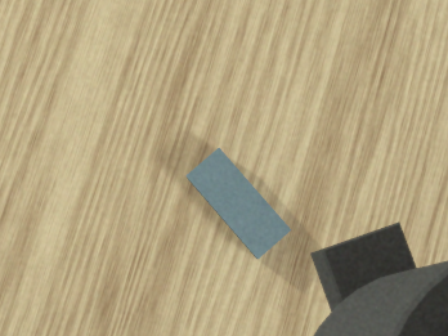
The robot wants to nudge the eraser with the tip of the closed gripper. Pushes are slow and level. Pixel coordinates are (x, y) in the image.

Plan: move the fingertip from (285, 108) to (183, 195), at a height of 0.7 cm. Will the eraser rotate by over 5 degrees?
Yes.
